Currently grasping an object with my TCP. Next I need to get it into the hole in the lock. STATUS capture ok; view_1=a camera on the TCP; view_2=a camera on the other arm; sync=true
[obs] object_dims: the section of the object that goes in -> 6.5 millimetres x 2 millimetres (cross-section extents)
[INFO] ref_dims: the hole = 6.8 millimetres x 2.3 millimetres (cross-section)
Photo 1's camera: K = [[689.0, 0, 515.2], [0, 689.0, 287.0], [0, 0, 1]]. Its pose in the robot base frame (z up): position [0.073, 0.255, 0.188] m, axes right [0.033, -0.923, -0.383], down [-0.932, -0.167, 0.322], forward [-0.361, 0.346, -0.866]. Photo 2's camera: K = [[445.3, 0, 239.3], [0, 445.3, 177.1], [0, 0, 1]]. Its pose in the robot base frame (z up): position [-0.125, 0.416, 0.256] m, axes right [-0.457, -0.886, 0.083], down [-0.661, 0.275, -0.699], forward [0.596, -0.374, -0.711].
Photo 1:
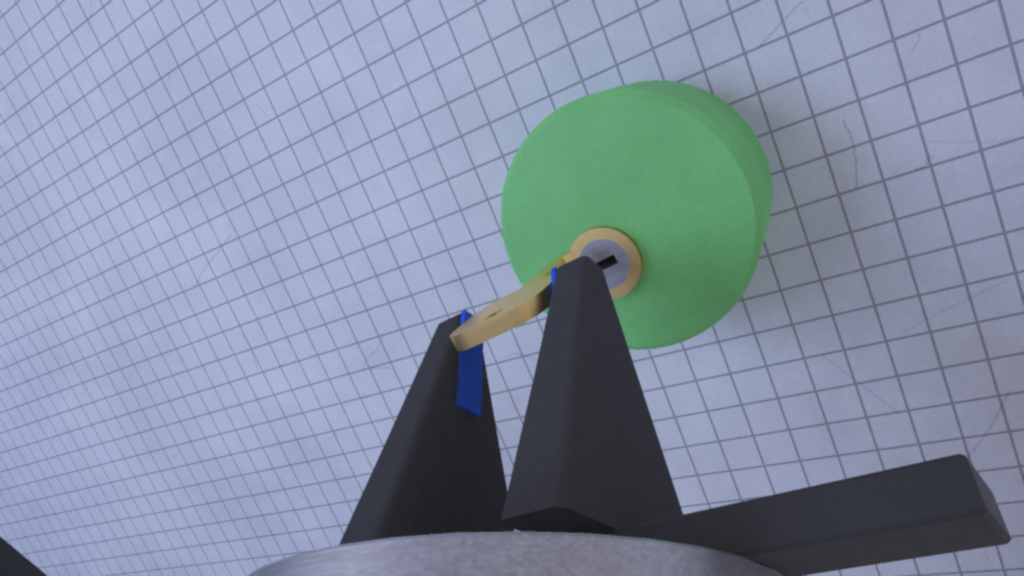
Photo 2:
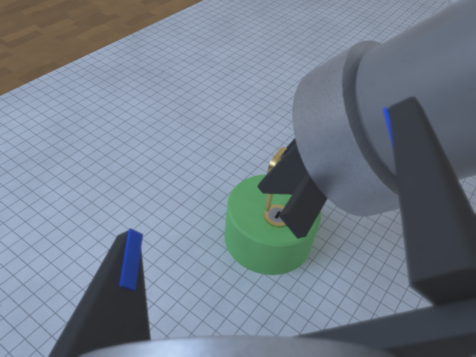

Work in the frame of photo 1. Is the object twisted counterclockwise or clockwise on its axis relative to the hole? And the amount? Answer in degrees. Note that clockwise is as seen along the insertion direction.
clockwise, 2°

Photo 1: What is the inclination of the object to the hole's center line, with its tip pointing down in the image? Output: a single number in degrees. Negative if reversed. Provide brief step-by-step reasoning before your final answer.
Tip at (567, 256)
30 mm back along its center line: (523, 297)
If it were straight, that would be at (519, 299)
The difference has a component of 3.1 px up in the image
At about 4.76 px/mm, that's 3.1 / 4.76 = 0.7 mm
Its rear end leans asin(0.7 / 30) = 1° that way, so its tip points down in the image
So: 1

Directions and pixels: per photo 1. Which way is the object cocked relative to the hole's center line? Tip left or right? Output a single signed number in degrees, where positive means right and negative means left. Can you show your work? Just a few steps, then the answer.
Tip at (567, 256)
30 mm back along its center line: (523, 297)
If it were straight, that would be at (519, 299)
The difference has a component of 4.6 px right
At about 4.79 px/mm, that's 4.6 / 4.79 = 1.0 mm
Its rear end leans asin(1.0 / 30) = 2° that way, so its tip points left
So: -2

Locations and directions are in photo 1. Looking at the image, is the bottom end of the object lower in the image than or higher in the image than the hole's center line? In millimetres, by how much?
higher, 2.6 mm
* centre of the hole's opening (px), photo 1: (603, 264)
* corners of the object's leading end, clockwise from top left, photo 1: (562, 254), (569, 250), (573, 258), (566, 261)
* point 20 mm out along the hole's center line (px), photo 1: (578, 291)
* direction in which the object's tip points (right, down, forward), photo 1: [0.35, -0.31, 0.88]
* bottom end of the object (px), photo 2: (267, 210)
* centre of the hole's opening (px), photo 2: (277, 214)
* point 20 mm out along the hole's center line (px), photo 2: (282, 194)
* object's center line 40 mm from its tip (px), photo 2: (277, 163)
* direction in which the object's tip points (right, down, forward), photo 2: [-0.10, 0.72, 0.68]
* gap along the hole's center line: 5.2 mm
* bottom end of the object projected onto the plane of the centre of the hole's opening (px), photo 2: (266, 215)
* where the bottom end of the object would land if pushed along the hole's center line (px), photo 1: (574, 250)
